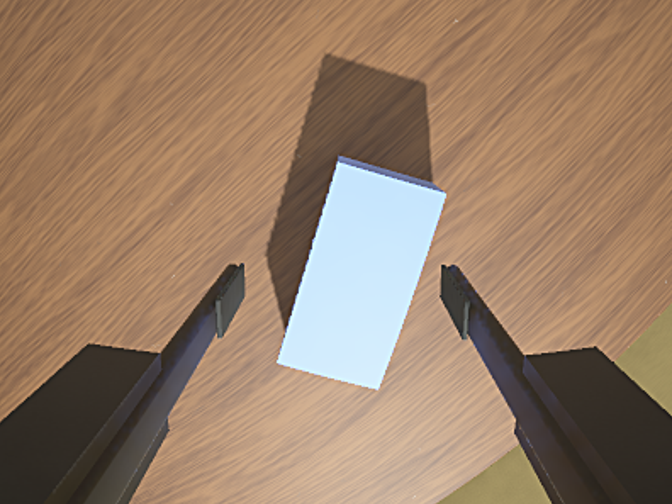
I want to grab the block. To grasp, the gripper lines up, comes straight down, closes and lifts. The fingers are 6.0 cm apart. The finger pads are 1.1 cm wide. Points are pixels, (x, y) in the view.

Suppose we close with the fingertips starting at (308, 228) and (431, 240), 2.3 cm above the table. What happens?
It's held firmly, and lifts cleanly.
